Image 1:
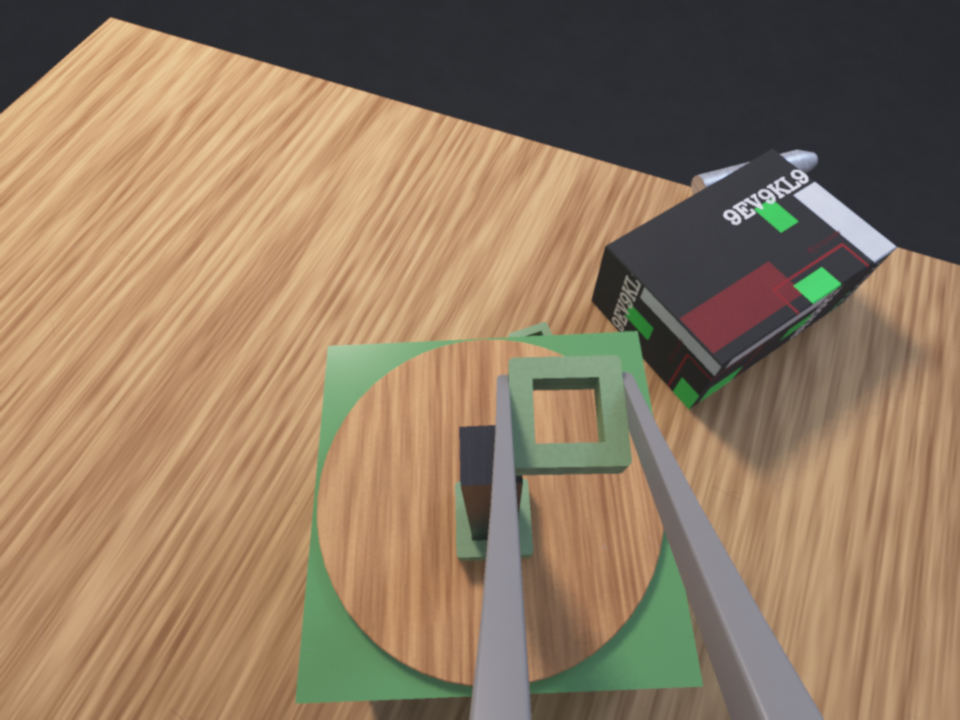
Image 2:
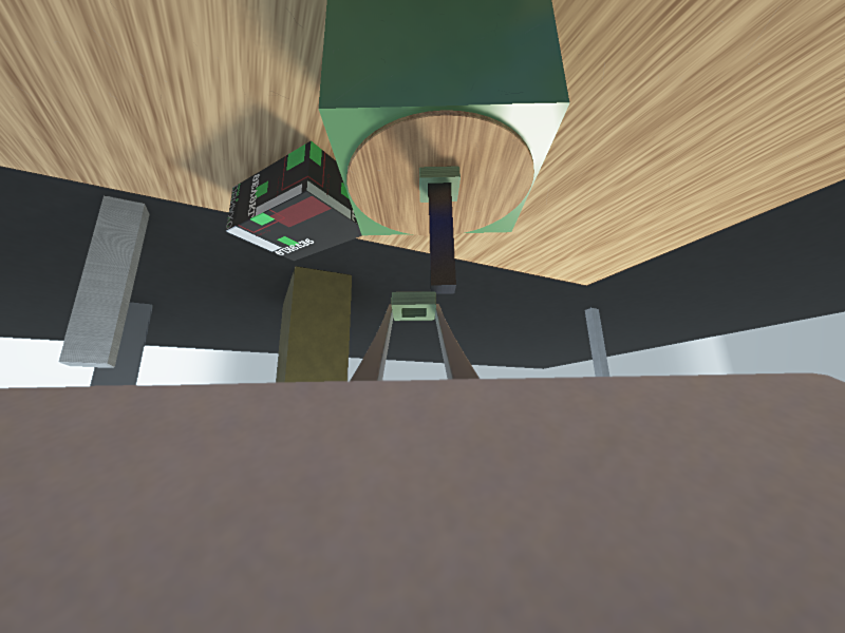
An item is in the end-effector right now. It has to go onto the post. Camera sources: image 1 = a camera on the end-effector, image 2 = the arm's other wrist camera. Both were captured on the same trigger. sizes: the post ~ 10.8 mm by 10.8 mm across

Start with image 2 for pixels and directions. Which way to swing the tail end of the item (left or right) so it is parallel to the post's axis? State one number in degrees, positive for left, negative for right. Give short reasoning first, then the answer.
Leading end at (413,300)
10 mm back along its center line: (414,320)
If it were straight, that would be at (414,321)
The difference has a component of 0.1 px right
At about 2.25 px/mm, that's 0.1 / 2.25 = 0.0 mm
Its tail end leans asin(0.0 / 10) = 0° that way
Final answer: 0
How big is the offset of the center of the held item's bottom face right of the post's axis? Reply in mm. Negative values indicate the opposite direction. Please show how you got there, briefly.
Leading end at (413,300), post at (443,289)
Gap along the axis ≈ 3.2 mm
Pushed straight on, it lands at (413,293)
Its miss has a component of 29.4 px left
Scale that way ≈ 2.22 px/mm
Offset = 29.4 / 2.22 = 13.2 mm
Final answer: -13.2
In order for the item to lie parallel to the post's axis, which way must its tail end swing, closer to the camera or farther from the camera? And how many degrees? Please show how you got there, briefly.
If it were straight, the item would be seen about 71° from end-on
It's seen about 67° from end-on
Its tail end leans 71 - 67 = 4° closer to the camera, so its leading end points farther from the camera
Final answer: farther, 4 degrees
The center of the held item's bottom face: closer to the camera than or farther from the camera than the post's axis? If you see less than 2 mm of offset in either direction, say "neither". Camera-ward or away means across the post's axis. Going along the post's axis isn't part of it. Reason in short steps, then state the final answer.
Image 2: leading end at (413,300), post at (443,289)
Image 1: leading end at (564,420), post at (490,454)
Let g be the gap along the axis, d the offset away from image 2's camera, and s the offset to the right in image 2
s ≈ -13.2 mm
In image 2 it looks 4.3 mm out along the axis: 0.93 g + 0.36 d + 0.02 s = 4.3
In image 1 it looks 5.2 mm out along the axis: 0.31 g + 0.95 d - 0.02 s = 5.2
Solving: g = 3.3 mm, d = 4.1 mm
Final answer: farther
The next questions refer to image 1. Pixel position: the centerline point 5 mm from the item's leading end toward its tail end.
(567,411)
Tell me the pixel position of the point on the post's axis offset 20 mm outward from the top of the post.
(488,411)
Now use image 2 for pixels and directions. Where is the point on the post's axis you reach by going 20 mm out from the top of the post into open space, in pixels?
(444,333)
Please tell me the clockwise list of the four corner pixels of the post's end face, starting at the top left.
(431,285), (456,284), (454,293), (430,294)
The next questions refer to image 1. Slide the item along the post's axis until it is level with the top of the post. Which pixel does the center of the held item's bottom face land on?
(562,426)
